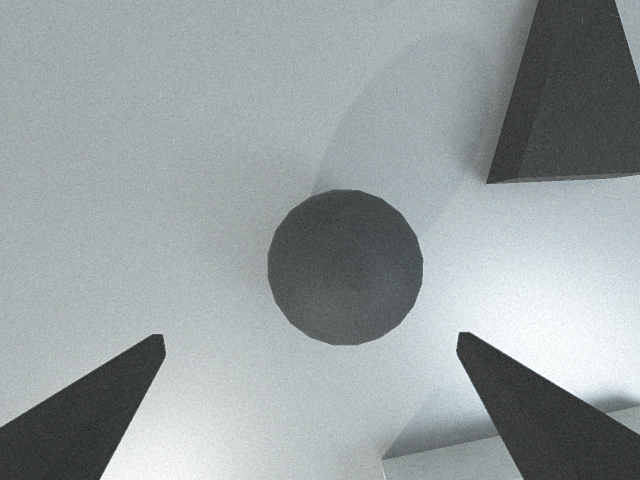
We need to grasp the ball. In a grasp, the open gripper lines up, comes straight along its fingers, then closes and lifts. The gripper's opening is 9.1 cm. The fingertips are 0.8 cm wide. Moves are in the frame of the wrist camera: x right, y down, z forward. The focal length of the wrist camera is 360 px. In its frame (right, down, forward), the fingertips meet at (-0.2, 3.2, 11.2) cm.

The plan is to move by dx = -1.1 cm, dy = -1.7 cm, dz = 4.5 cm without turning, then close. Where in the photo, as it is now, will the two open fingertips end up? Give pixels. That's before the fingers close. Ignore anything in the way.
(183, 275) and (392, 274)

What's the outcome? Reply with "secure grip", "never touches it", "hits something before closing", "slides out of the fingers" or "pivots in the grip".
hits something before closing
